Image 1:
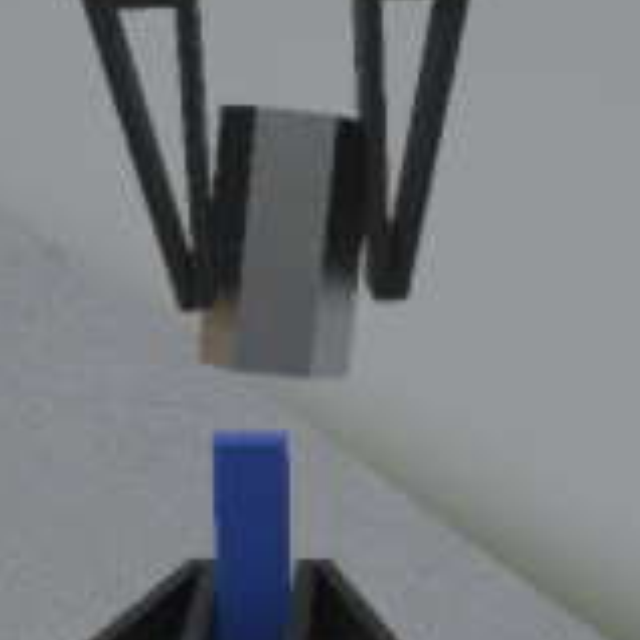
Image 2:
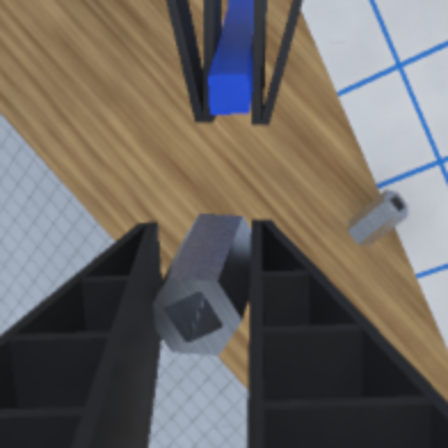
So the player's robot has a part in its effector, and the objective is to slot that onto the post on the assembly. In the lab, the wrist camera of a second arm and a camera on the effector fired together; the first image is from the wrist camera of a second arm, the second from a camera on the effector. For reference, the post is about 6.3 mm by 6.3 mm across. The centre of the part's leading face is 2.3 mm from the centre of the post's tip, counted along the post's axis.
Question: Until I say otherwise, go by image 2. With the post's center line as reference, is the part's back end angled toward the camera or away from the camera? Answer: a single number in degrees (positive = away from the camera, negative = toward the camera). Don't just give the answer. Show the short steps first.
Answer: Leading end at (222, 248)
20 mm back along its center line: (198, 305)
If it were straight, that would be at (214, 300)
The difference has a component of 7.7 px away from the camera
At about 5.98 px/mm, that's 7.7 / 5.98 = 1.3 mm
Its back end leans asin(1.3 / 20) = 4° that way, so its leading end points toward the camera
Answer: 4
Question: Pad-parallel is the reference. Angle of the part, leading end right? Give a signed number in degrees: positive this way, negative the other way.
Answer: 9
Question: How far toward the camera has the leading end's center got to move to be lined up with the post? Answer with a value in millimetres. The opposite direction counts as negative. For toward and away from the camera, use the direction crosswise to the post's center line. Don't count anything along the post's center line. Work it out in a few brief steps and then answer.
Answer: Image 2: leading end at (222, 248), post at (229, 94)
Image 1: leading end at (272, 370), post at (250, 436)
Let g be the gap along the axis, d the offset away from image 2's camera, and s the offset to the right in image 2
s ≈ 3.1 mm
In image 2 it looks 24.8 mm out along the axis: 0.27 g + 0.96 d - 0.03 s = 24.8
In image 1 it looks 6.3 mm out along the axis: 0.99 g + 0.15 d + 0.03 s = 6.3
Solving: g = 2.4 mm, d = 25.2 mm
Answer: 25.2
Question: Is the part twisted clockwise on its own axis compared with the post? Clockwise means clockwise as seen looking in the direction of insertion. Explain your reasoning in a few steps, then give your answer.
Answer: Across its leading end, its midline runs from (201, 214) to (242, 281)
Matched to the post, that would run from (220, 210) to (224, 285)
So it's rolled about 28° counterclockwise
Answer: no
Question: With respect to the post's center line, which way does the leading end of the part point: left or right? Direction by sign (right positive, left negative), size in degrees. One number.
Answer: 6
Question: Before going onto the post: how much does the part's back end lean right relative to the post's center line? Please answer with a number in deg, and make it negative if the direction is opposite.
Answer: -6
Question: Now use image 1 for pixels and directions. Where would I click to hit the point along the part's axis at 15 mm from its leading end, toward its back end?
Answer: (288, 210)
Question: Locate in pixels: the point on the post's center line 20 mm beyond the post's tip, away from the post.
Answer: (244, 191)
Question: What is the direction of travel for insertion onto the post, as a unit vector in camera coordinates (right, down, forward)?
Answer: [0.01, 0.96, 0.27]
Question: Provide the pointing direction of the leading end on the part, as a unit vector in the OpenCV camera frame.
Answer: [-0.11, 0.97, 0.23]
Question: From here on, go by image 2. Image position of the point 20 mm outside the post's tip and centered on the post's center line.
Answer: (221, 132)
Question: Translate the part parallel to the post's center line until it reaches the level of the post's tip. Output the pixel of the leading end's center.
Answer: (222, 243)
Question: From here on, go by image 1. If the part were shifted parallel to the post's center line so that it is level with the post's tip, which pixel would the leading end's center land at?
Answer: (273, 394)
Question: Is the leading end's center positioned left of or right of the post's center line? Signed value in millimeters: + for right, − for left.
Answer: 2.1
